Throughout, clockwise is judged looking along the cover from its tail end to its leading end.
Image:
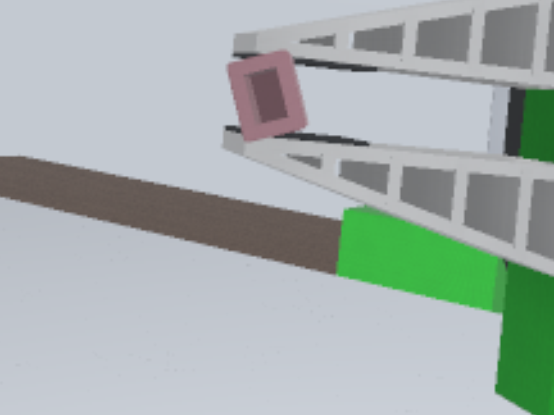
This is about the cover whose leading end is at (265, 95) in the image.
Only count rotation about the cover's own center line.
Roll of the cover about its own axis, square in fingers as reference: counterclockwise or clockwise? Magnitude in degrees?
clockwise, 20 degrees
